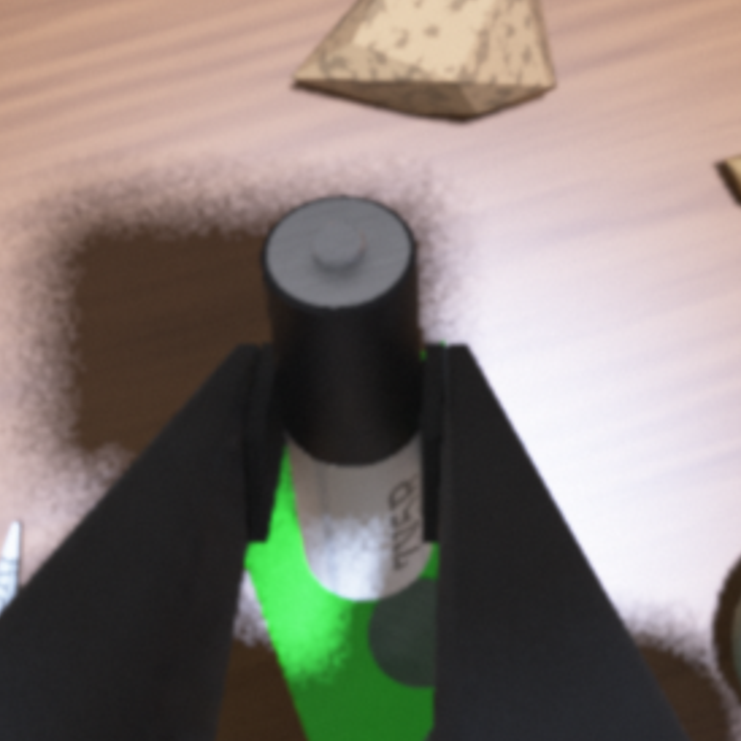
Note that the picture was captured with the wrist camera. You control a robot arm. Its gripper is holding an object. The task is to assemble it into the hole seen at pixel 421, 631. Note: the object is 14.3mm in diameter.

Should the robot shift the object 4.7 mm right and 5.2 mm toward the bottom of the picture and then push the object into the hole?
No. Tilt the object's back end 23.6 degrees toward the bottom of the picture, pivoting on its tip. Then make that move, and guide it straight in.

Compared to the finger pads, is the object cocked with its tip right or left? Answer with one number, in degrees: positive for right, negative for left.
0.6
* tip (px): (367, 543)
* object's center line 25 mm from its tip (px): (354, 411)
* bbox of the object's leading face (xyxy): [303, 488, 431, 601]
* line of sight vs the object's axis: 31.5 degrees
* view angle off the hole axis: 5.4 degrees
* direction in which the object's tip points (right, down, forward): [0.01, 0.68, 0.73]

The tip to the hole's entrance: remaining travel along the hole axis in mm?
Unclear from nearly end-on: probably 29 to 56 mm. A side view would help.
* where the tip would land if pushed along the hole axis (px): (387, 592)
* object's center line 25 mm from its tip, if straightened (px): (352, 508)
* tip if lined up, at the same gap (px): (409, 591)
